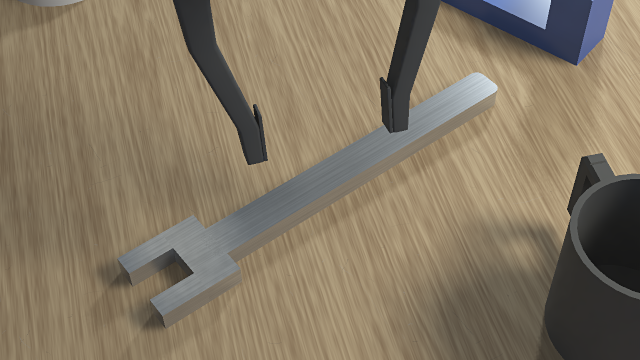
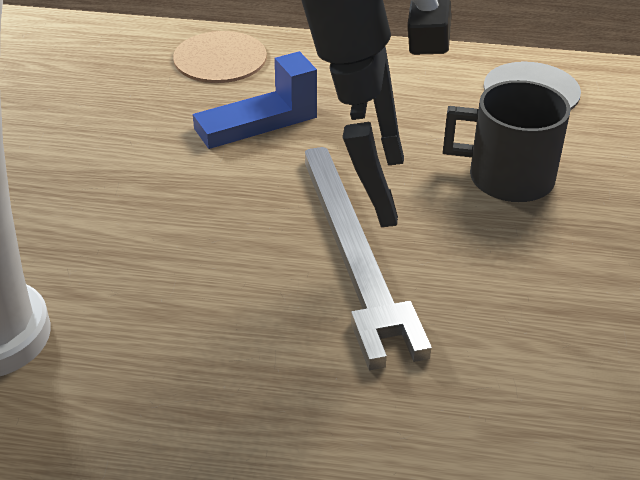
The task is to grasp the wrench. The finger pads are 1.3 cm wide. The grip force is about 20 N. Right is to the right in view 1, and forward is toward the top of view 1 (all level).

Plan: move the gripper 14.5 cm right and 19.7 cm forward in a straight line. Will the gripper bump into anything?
No.
